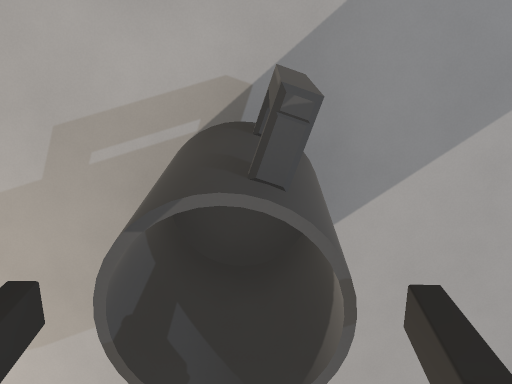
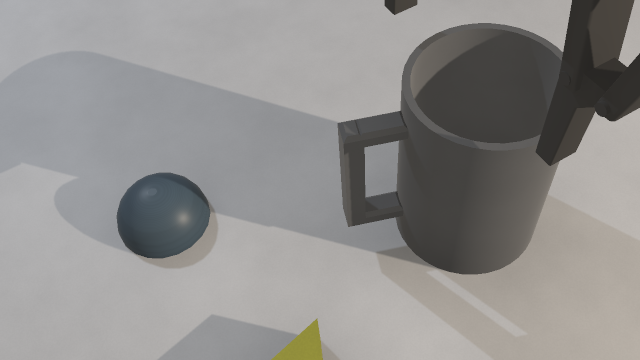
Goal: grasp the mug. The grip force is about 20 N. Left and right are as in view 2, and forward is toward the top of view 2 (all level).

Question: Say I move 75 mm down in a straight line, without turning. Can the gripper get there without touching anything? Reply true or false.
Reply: true
